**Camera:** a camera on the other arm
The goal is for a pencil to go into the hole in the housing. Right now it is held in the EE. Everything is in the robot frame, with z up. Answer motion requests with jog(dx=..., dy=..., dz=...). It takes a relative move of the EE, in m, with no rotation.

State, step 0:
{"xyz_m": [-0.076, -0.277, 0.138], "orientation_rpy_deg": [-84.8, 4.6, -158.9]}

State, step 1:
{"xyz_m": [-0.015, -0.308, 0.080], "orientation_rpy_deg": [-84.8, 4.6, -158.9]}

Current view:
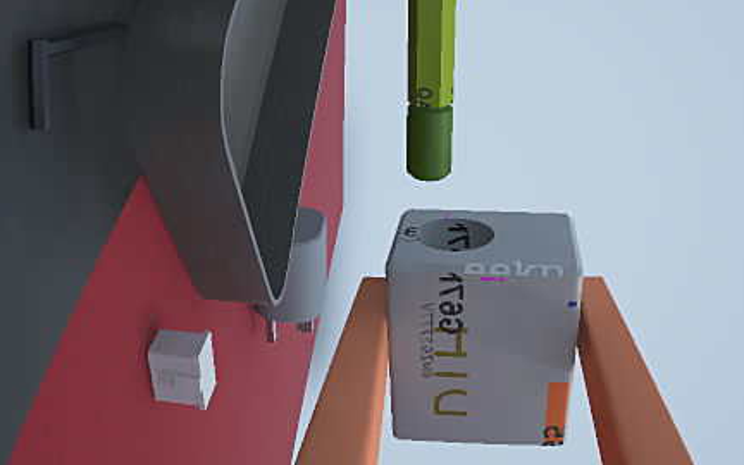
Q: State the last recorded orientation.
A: [-84.8, 4.6, -158.9]
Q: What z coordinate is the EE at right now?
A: 0.080
